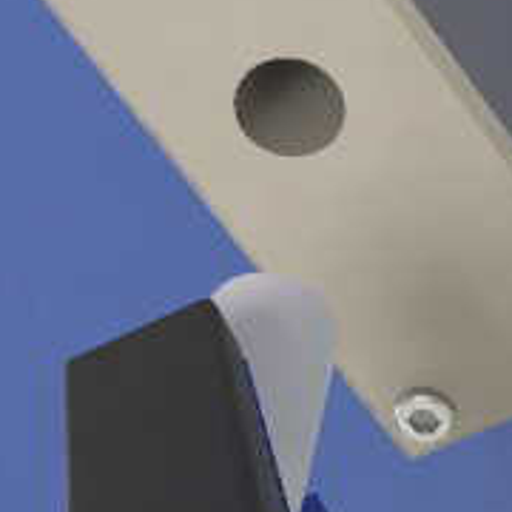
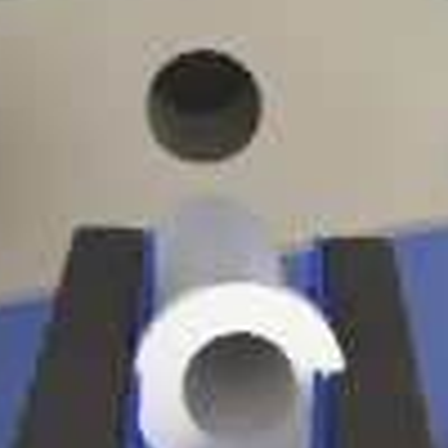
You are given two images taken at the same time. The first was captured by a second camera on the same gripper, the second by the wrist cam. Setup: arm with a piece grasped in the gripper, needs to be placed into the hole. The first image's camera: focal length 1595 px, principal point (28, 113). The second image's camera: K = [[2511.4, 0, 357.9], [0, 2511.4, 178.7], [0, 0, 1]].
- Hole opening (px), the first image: (289, 108)
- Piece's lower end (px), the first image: (270, 331)
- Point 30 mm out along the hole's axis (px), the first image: (233, 289)
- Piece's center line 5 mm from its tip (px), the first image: (258, 371)
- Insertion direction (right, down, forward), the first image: [0.28, -0.46, 0.84]
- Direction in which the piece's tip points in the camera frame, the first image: [0.29, -0.42, 0.86]
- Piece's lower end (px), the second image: (209, 258)
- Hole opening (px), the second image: (204, 107)
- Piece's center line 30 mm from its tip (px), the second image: (237, 378)
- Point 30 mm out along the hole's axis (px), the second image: (209, 180)
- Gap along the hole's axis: 37.3 mm
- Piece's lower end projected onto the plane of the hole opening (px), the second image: (202, 155)
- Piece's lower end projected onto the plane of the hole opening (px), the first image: (332, 93)
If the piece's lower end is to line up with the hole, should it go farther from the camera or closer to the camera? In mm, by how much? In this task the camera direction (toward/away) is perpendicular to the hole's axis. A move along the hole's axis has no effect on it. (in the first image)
Farther, 2.6 mm
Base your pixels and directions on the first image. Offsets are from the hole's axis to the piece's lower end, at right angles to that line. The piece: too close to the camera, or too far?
Too close
